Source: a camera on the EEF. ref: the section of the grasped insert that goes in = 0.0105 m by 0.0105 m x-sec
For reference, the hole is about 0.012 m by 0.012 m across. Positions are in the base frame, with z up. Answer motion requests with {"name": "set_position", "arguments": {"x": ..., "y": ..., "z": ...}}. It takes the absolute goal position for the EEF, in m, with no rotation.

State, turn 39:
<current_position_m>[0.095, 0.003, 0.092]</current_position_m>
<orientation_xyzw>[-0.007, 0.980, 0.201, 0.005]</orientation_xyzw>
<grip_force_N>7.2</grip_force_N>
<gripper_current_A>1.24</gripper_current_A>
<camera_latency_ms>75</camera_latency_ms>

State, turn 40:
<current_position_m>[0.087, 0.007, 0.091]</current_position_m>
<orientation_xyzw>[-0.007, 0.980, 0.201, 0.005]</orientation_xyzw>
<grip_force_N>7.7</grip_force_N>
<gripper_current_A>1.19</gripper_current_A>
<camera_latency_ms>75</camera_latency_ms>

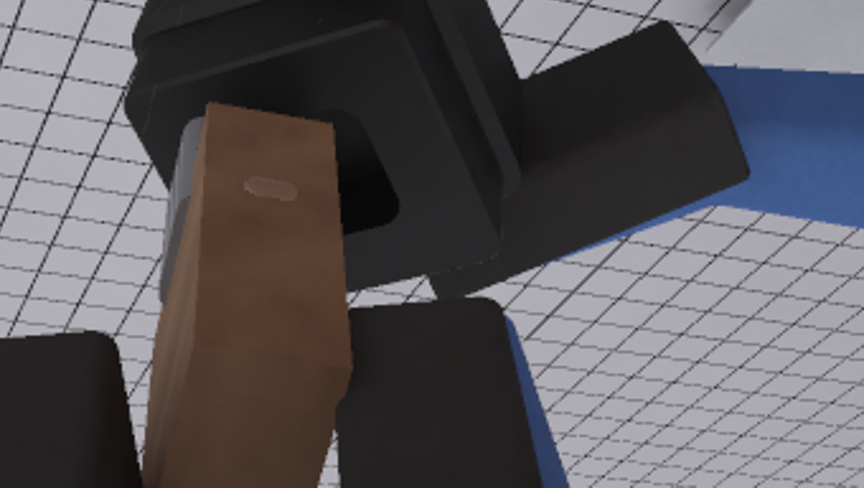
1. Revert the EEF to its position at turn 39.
{"name": "set_position", "arguments": {"x": 0.095, "y": 0.003, "z": 0.092}}
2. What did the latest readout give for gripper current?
1.19 A
